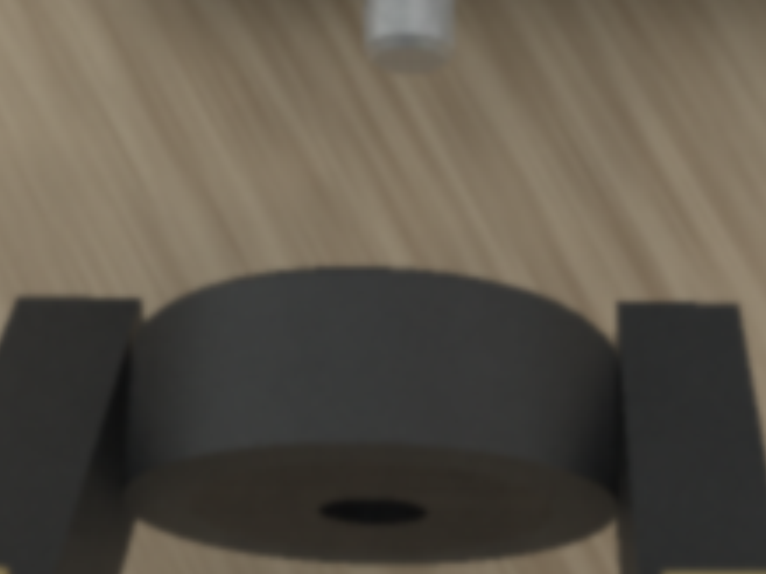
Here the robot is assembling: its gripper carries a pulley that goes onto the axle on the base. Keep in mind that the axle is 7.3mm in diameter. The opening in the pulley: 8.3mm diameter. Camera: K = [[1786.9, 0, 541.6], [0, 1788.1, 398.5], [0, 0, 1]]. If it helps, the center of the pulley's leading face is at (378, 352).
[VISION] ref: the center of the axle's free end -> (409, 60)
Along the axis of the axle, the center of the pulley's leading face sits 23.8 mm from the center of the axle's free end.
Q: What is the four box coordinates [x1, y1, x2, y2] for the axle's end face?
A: [373, 46, 444, 74]
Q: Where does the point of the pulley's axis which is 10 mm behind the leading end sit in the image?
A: (374, 475)
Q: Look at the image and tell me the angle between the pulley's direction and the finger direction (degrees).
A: 36.2
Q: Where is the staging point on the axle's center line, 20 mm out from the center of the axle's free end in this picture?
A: (405, 301)
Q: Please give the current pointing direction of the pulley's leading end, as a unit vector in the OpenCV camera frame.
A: [0.00, -0.95, 0.31]
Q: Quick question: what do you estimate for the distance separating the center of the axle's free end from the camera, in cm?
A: 14.7 cm
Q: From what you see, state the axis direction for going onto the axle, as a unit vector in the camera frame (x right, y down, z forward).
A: [0.00, -0.98, 0.20]
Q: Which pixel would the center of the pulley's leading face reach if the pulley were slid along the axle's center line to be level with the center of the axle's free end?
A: (383, 66)
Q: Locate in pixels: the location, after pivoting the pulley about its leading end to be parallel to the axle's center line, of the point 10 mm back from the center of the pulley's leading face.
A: (376, 478)
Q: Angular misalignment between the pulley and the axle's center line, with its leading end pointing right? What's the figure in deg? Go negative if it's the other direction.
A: 0.7
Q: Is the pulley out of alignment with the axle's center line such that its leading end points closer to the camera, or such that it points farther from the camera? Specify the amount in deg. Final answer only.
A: 6.2° farther
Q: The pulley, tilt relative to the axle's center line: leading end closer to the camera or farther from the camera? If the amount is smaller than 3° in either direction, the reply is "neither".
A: Farther
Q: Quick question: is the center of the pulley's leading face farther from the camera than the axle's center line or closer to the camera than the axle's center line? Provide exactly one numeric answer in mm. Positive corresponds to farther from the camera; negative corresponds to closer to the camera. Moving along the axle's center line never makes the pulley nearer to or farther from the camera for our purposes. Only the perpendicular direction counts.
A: 1
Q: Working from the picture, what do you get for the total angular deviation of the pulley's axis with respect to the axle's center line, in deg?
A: 6.3
